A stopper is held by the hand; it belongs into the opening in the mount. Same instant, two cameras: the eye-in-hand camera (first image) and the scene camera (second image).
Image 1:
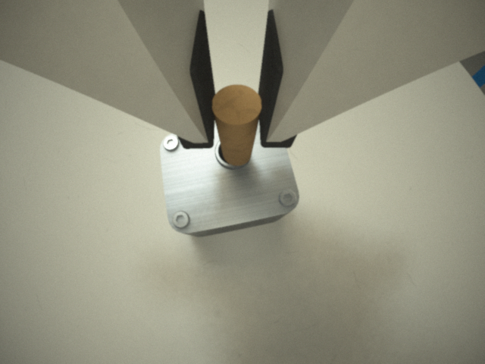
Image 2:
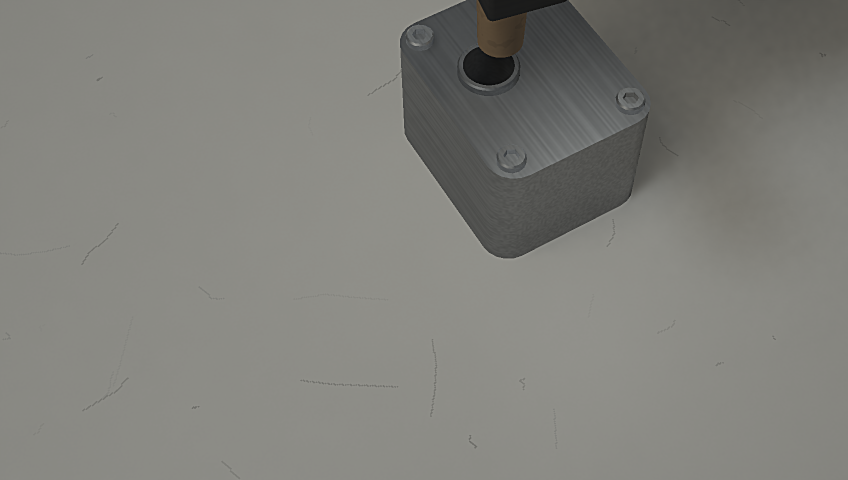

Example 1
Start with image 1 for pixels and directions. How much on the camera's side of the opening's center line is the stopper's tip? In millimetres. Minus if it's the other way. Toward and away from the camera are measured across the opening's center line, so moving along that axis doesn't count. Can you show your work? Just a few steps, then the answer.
Image 1: lower end at [237, 152], opening at [233, 150]
Image 2: lower end at [500, 39], opening at [488, 65]
Let g be the gap along the axis, d the offset away from image 1's camera, and s the offset to the right in image 1
s ≈ 1.6 mm
In image 1 it looks -0.8 mm out along the axis: 0.39 g + 0.92 d - 0.02 s = -0.8
In image 2 it looks 5.9 mm out along the axis: 0.65 g - 0.31 d + 0.7 s = 5.9
Solving: g = 5.8 mm, d = -3.3 mm
Final answer: 3.3
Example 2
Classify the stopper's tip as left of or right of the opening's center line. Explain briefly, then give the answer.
Lower end at [237, 152], opening at [233, 150]
Gap along the axis ≈ 5.9 mm
Pushed straight in, it lands at [237, 157]
Its miss has a component of 3.9 px right
Scale that way ≈ 2.5 px/mm
Offset = 3.9 / 2.5 = 1.6 mm
Final answer: right
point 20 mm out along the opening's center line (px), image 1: [231, 126]
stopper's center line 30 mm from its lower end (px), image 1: [236, 107]
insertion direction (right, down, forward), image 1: [-0.02, 0.27, 0.96]
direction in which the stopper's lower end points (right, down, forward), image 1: [-0.02, 0.27, 0.96]
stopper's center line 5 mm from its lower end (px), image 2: [501, 25]
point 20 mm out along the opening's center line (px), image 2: [491, 6]
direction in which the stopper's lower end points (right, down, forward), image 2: [0.02, 0.53, 0.85]
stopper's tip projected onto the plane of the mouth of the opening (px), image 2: [499, 56]
